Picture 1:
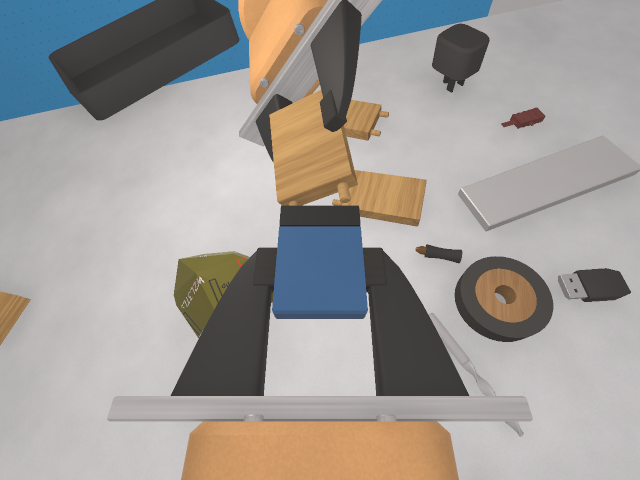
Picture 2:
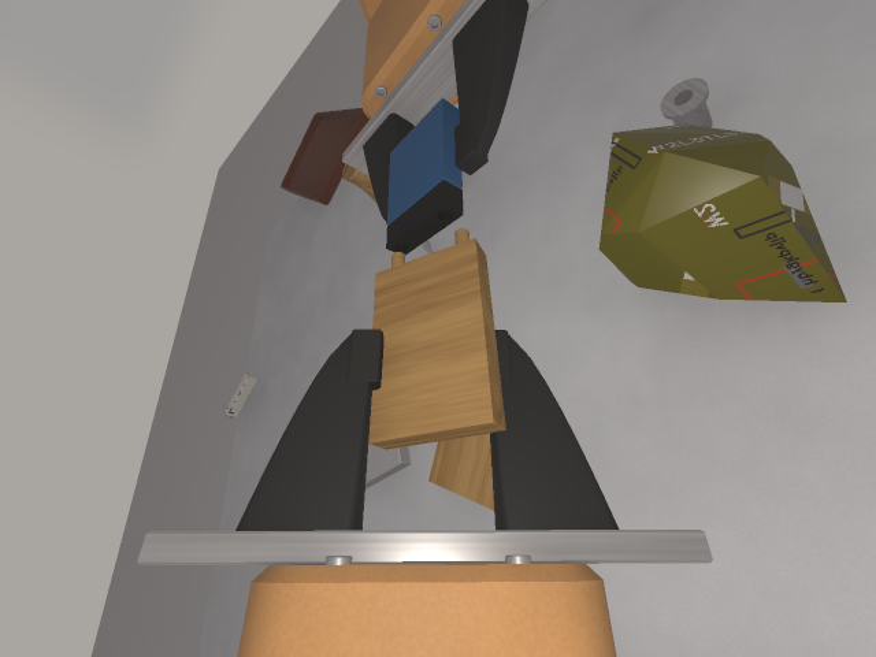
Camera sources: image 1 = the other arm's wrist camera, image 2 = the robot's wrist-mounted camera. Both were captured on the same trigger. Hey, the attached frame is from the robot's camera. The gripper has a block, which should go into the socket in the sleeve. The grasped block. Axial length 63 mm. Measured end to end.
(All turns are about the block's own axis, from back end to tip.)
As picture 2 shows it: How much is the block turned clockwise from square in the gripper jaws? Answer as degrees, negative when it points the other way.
-28

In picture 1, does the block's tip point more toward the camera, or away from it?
toward
